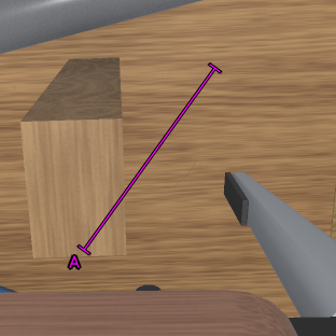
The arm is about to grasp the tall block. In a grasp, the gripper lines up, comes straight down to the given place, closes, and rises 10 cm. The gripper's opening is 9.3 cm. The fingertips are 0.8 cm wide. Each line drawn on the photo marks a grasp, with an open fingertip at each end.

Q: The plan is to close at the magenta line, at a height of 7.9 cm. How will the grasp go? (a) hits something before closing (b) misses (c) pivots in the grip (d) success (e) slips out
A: e
